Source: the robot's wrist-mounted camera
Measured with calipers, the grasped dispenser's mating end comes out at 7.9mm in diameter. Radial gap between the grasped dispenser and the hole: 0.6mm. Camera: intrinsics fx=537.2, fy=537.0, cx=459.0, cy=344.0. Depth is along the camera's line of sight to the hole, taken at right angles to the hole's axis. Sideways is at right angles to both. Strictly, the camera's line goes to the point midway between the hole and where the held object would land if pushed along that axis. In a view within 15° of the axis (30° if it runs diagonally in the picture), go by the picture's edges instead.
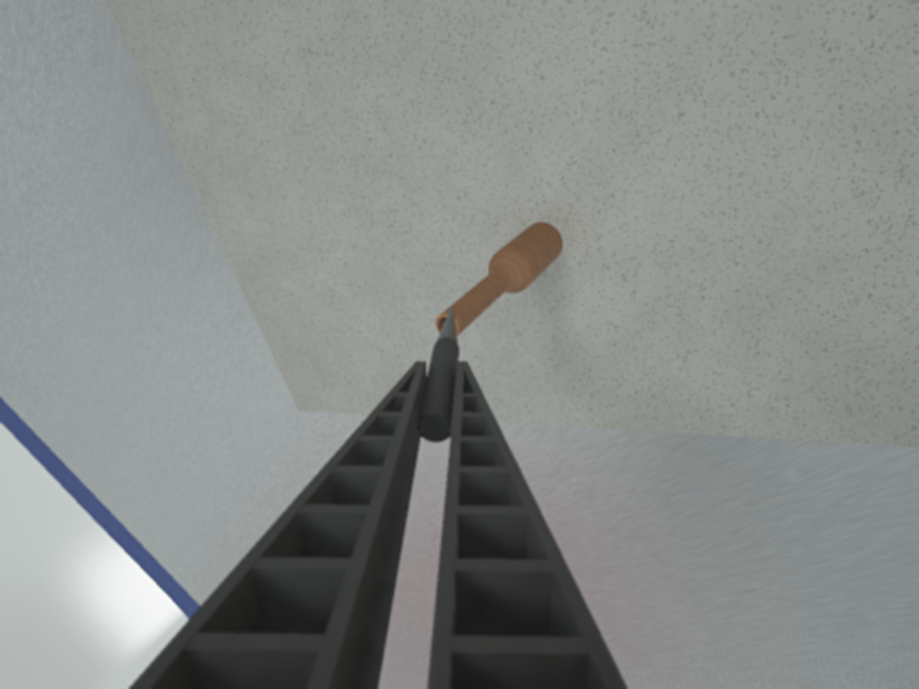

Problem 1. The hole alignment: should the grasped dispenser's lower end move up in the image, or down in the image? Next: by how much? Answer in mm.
3.8 mm down

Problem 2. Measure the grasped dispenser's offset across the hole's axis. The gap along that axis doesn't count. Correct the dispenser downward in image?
Yes

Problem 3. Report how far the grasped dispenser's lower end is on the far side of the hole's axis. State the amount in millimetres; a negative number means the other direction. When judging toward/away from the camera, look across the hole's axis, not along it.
-10.6

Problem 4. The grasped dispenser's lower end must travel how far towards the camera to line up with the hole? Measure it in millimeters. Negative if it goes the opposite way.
-10.6

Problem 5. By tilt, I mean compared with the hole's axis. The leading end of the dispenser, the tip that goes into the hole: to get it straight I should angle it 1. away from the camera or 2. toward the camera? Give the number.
2

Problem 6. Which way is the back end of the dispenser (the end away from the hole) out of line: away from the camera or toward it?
Toward it

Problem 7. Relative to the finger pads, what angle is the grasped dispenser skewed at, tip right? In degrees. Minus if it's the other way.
0.0

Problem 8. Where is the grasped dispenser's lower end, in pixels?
(451, 310)

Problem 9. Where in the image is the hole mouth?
(446, 327)

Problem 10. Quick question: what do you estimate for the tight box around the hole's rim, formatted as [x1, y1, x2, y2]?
[437, 317, 456, 336]

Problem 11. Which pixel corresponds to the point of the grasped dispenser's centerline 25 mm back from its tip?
(449, 327)

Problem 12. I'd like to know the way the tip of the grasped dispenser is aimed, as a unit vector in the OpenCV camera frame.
[0.02, -0.30, 0.95]

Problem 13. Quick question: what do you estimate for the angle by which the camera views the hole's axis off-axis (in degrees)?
41.8

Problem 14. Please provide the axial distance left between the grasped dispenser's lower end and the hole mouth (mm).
3.1

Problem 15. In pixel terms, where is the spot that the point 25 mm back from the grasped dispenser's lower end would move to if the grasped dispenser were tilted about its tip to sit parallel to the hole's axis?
(418, 339)

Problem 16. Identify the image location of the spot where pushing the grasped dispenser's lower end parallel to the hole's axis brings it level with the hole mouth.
(455, 307)
